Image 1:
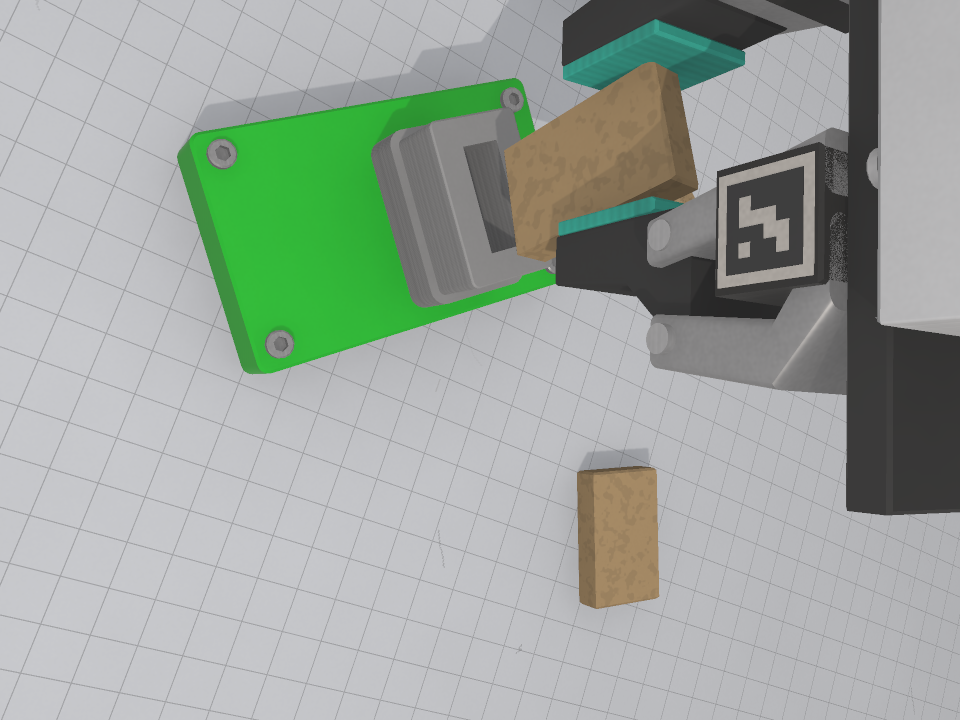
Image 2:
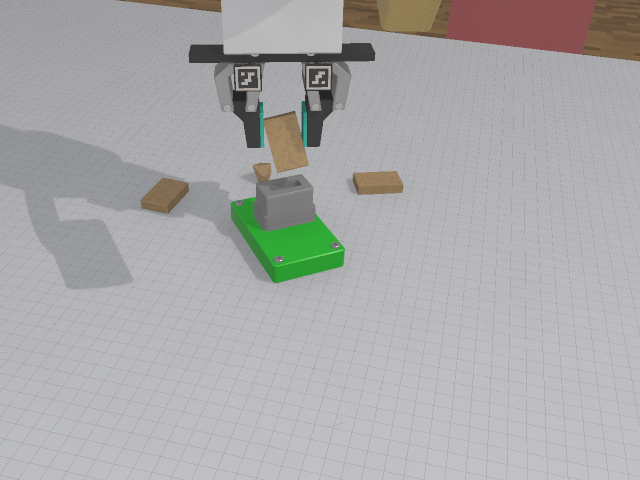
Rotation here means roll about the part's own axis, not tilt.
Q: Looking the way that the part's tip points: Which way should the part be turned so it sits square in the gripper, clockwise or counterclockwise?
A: counterclockwise
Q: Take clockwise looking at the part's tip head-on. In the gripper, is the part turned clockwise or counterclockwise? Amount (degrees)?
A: counterclockwise, 2°
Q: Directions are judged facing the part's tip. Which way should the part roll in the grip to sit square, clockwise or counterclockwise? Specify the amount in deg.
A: clockwise, 2°
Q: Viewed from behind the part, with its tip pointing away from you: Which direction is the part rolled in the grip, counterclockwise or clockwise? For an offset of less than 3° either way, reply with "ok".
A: ok
